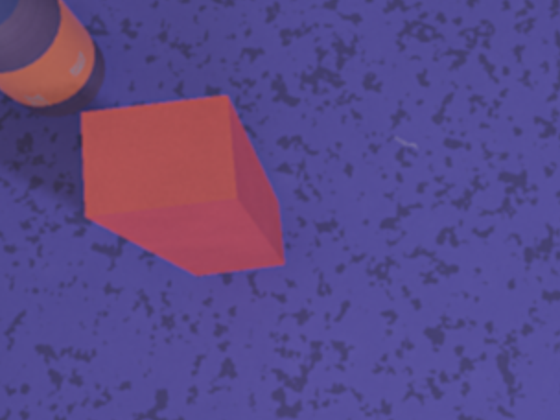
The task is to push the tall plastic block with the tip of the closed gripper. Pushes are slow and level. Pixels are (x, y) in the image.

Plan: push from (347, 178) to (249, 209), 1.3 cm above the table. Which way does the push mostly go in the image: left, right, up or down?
left

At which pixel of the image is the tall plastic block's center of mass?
(208, 207)

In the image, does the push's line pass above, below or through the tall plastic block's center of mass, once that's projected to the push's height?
Above it

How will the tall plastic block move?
It slides, and turns counterclockwise by about 25° (seen from above).
